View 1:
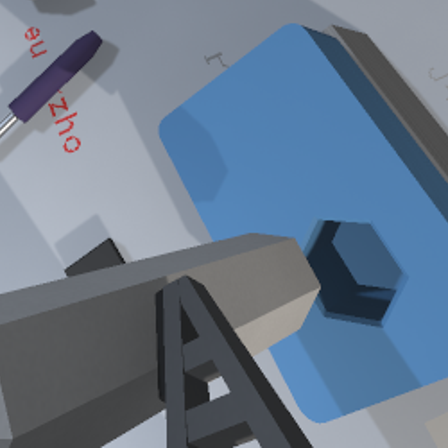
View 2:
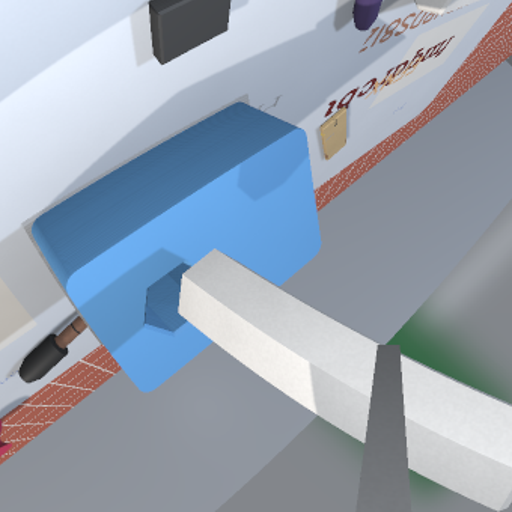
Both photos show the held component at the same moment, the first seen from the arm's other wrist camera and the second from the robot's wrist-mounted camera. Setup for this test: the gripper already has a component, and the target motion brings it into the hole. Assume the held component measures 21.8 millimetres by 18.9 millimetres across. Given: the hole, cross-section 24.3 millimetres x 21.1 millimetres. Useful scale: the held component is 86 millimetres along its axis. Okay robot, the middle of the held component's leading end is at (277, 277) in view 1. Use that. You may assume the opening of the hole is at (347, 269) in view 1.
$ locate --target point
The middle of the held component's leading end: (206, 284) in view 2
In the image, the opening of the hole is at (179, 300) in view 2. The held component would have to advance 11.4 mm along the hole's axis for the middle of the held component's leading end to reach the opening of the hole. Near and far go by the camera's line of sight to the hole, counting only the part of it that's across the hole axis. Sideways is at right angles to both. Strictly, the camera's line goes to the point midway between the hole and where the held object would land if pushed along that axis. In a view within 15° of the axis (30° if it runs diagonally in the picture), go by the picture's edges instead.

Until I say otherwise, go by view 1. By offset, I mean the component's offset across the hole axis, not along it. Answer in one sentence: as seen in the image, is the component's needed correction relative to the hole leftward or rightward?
Its needed correction is rightward.
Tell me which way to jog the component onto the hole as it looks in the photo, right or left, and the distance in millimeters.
Right, 12.6 millimeters
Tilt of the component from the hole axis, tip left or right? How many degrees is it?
Right, 3°
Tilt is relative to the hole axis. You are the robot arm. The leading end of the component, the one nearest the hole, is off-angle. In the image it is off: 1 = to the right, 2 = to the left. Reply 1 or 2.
1
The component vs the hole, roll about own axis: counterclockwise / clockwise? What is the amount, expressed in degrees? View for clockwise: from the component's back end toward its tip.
Clockwise, 1°
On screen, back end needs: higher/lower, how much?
Lower, 2°
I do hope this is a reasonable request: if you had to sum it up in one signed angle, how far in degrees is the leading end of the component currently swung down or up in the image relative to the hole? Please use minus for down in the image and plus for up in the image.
-2°
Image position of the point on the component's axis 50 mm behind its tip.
(141, 331)
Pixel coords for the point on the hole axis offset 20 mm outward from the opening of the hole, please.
(319, 290)
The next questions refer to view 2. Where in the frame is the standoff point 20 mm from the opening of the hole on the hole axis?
(222, 340)
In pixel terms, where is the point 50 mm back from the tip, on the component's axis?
(367, 387)
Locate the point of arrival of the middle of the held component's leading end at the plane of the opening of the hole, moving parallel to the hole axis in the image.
(182, 262)
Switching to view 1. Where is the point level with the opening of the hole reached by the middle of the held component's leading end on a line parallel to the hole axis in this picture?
(295, 266)
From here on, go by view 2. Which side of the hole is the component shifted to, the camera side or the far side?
The camera side, 9.5 mm.
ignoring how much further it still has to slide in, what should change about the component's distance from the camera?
make it farther
